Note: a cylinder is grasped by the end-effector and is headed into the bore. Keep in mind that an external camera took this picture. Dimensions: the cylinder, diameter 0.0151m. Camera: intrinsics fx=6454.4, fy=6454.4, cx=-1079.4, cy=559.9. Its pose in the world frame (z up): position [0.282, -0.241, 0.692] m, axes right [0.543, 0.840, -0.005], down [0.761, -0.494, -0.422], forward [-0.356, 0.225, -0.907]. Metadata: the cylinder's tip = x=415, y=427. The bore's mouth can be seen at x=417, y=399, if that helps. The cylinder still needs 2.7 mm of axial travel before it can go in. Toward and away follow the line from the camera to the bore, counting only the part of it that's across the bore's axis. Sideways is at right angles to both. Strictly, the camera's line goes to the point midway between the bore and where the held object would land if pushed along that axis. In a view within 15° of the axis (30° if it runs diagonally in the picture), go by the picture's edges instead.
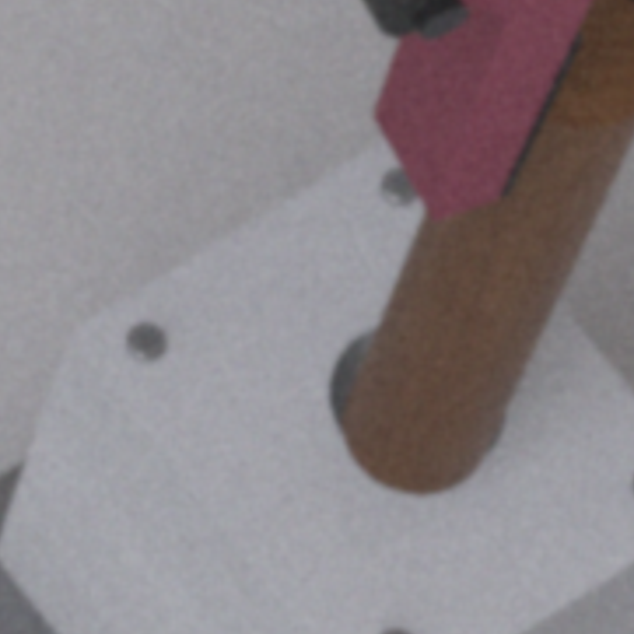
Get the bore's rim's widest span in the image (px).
180

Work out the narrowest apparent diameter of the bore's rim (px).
154

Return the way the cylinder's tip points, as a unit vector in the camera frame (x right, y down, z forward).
[0.04, 0.38, 0.92]

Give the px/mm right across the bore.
9.9

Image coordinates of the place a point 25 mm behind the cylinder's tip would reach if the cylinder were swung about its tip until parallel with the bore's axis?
x=467, y=316

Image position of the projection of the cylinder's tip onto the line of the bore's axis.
x=422, y=387

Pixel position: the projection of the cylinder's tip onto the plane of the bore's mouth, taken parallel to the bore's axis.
x=410, y=439

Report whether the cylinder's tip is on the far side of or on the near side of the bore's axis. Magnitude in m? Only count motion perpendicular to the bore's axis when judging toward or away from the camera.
0.005 m to the near side

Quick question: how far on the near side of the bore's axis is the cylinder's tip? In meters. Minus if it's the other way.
0.005

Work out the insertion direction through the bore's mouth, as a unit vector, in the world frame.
[0.00, 0.00, -1.00]

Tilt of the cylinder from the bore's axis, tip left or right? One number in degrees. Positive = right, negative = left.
0.5

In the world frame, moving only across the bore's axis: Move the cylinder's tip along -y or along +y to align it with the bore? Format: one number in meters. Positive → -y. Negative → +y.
-0.003

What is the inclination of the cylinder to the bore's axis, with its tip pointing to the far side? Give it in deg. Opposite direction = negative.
3.1

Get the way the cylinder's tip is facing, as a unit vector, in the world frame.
[-0.02, 0.05, -1.00]
